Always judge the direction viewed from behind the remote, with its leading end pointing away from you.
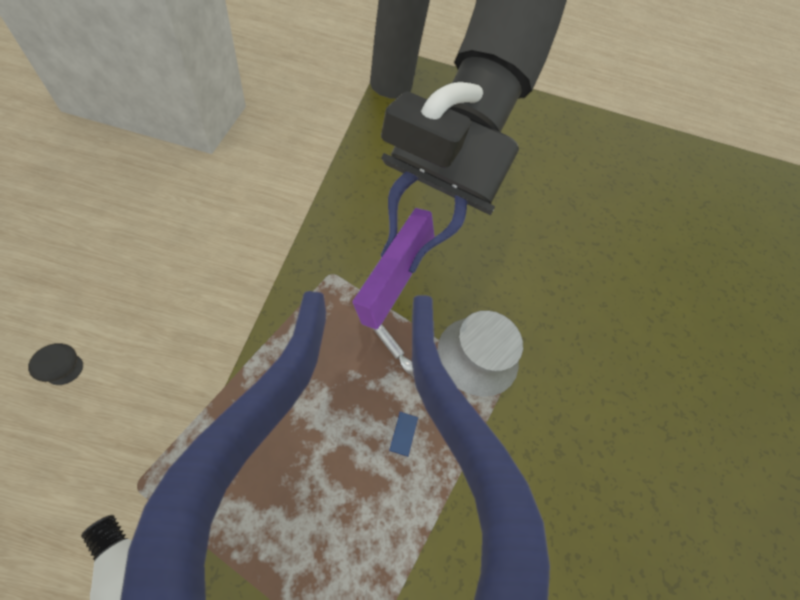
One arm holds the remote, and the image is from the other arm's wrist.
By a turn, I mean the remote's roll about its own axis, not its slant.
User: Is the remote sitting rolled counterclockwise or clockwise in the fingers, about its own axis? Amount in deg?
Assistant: clockwise, 18°
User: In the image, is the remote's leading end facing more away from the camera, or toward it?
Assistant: toward
